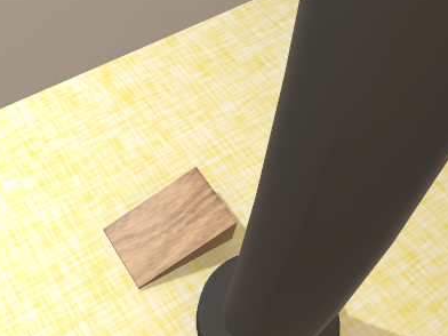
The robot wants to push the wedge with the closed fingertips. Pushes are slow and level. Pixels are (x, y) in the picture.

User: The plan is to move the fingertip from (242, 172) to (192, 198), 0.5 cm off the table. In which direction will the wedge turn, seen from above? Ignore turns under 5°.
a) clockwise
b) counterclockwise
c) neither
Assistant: b
